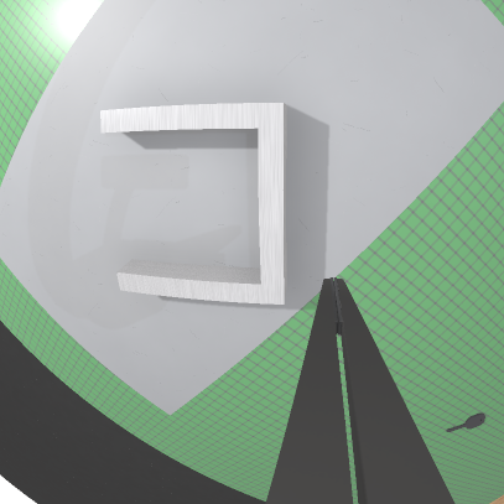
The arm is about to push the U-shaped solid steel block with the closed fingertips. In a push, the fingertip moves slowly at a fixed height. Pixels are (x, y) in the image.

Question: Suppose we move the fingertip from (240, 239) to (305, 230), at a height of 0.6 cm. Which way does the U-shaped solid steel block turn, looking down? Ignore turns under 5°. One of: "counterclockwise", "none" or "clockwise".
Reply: counterclockwise
